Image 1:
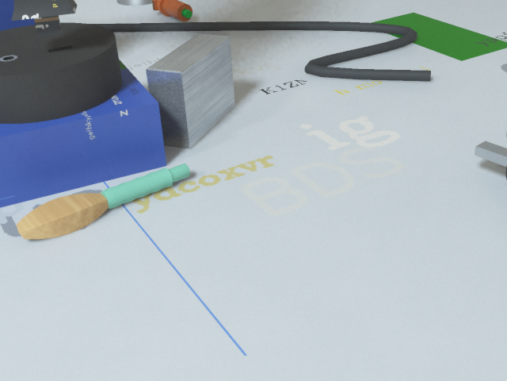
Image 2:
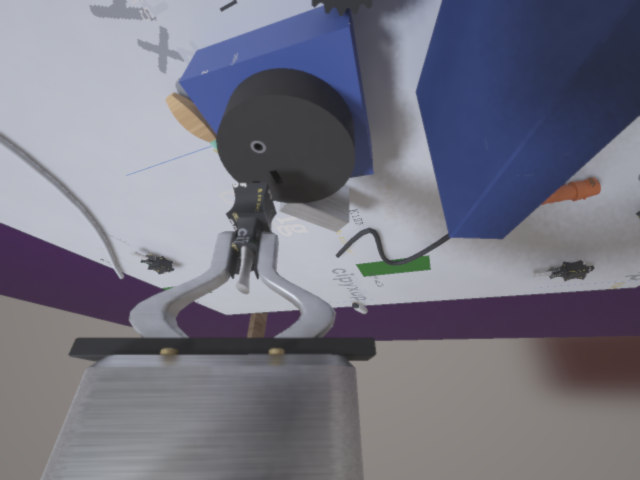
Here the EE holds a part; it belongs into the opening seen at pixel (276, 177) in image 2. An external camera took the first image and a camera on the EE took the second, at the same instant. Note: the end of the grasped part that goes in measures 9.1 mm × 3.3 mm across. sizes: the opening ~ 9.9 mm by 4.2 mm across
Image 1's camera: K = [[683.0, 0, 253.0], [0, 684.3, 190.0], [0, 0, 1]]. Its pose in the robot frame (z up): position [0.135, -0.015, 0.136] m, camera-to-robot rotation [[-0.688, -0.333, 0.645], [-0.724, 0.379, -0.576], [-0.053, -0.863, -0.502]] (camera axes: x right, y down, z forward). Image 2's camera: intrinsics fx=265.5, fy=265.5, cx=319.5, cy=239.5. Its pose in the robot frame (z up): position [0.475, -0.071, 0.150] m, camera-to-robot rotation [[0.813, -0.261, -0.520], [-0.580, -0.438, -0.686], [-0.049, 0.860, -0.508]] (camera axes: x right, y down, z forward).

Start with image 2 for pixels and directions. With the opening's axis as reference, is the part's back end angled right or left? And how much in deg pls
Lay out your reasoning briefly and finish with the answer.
Tip at [258, 186]
50 mm back along its center line: [244, 275]
If it were straight, that would be at [238, 276]
The difference has a component of 6.1 px right
At about 2.45 px/mm, that's 6.1 / 2.45 = 2.5 mm
Its back end leans asin(2.5 / 50) = 3° that way, so its tip points left
=> 3 degrees right
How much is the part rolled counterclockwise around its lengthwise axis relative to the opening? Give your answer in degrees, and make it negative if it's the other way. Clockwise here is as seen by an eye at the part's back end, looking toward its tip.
-14
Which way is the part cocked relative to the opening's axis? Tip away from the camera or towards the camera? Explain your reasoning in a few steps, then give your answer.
If it were straight, the part would be seen about 50° from end-on
It's seen about 48° from end-on
Its back end leans 50 - 48 = 2° towards the camera, so its tip points away from the camera
=> Away
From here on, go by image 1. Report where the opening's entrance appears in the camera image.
[60, 49]
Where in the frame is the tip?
[50, 34]
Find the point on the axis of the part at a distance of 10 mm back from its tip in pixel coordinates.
[44, 9]
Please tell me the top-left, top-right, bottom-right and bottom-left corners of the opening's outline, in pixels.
[47, 49], [71, 45], [73, 48], [49, 52]
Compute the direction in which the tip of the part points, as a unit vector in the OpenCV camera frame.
[0.08, 0.89, 0.45]
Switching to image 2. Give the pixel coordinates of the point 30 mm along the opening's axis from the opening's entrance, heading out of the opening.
[268, 223]
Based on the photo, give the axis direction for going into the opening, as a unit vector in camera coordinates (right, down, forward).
[0.05, -0.86, 0.51]
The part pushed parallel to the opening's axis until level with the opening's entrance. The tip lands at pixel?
[260, 174]
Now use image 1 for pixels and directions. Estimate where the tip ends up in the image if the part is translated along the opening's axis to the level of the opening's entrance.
[54, 55]
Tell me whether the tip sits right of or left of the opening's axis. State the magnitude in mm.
2.8 mm left
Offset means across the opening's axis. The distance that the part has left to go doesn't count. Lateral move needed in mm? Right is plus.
2.8 mm
